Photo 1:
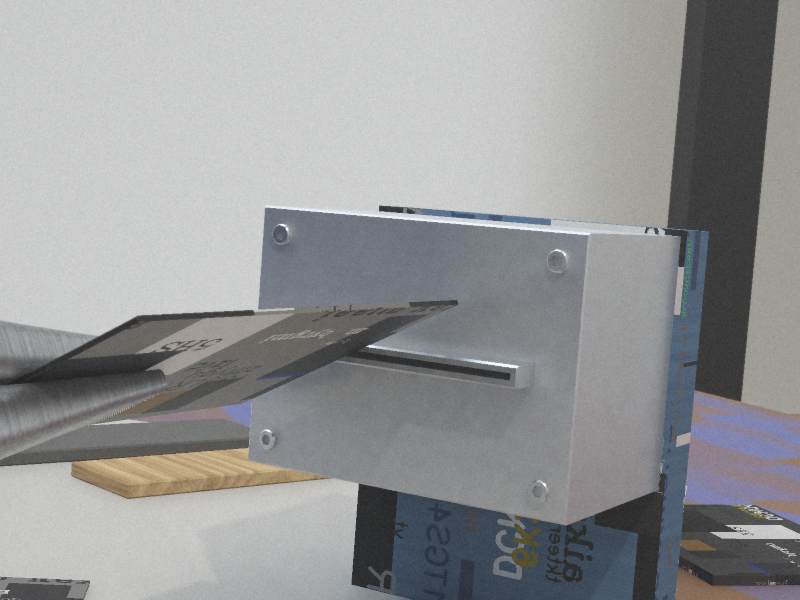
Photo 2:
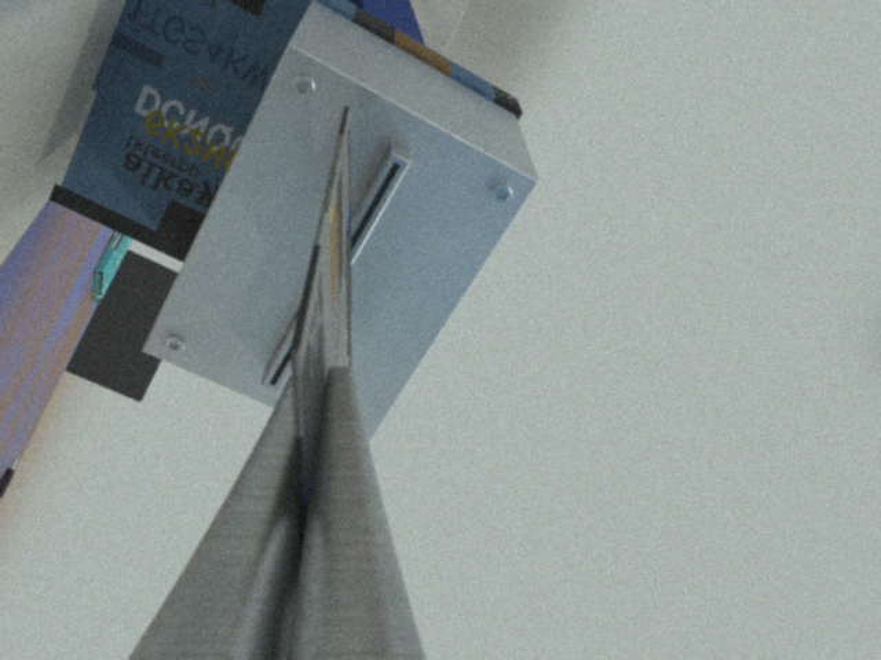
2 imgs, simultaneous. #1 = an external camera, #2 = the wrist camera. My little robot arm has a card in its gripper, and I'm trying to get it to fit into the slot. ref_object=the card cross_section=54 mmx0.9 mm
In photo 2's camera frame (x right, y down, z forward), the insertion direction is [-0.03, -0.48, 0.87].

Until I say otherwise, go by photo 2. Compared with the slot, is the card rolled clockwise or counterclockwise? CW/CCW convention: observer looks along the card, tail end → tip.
counterclockwise

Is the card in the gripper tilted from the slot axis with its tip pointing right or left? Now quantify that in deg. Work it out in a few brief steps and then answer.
Tip at (348, 247)
30 mm back along its center line: (338, 321)
If it were straight, that would be at (338, 322)
The difference has a component of 0.5 px right
At about 6.23 px/mm, that's 0.5 / 6.23 = 0.1 mm
Its tail end leans asin(0.1 / 30) = 0° that way
Answer: 0°

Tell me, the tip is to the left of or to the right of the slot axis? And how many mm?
right, 2.4 mm

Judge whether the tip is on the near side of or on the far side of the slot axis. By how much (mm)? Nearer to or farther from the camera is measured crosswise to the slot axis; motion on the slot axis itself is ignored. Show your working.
Photo 2: tip at (348, 247), slot at (330, 281)
Photo 1: tip at (344, 354), slot at (381, 358)
Let g be the gap along the axis, d the offset away from photo 2's camera, and s the offset to the right in photo 2
s ≈ 2.4 mm
In photo 2 it looks -7.0 mm out along the axis: 0.44 g + 0.9 d - 0.01 s = -7.0
In photo 1 it looks 7.0 mm out along the axis: 0.53 g - 0.84 d + 0.09 s = 7.0
Solving: g = 0.3 mm, d = -7.9 mm
Answer: near side, 7.9 mm
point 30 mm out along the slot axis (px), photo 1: (288, 368)
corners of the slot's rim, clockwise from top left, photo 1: (270, 338), (505, 372), (504, 379), (270, 345)
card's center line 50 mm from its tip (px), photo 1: (173, 371)
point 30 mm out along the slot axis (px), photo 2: (317, 360)
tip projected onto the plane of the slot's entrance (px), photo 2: (348, 246)
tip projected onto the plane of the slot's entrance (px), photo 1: (345, 354)
